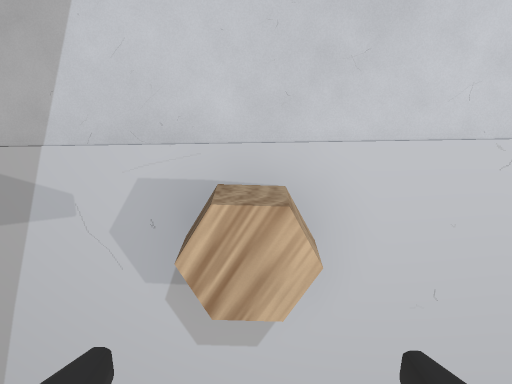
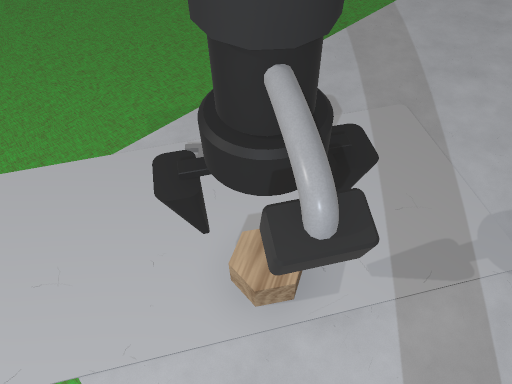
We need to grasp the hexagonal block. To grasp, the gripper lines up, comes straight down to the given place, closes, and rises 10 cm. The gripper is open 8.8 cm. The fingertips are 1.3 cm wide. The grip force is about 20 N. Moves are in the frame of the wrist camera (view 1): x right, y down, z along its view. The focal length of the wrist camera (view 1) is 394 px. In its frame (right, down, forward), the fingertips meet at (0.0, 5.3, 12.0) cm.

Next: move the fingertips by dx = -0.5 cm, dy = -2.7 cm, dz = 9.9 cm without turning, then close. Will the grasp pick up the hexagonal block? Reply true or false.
true

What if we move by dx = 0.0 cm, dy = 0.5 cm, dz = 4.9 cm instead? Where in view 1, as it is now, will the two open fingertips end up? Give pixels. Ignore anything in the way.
(154, 323) and (358, 325)

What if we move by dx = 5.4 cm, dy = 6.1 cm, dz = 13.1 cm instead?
(271, 368) and (409, 370)

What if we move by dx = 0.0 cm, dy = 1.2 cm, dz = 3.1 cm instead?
(142, 358) and (371, 361)

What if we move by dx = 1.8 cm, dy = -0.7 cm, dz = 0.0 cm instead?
(171, 338) and (460, 341)

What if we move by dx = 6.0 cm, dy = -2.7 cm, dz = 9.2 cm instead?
(286, 238) and (450, 239)
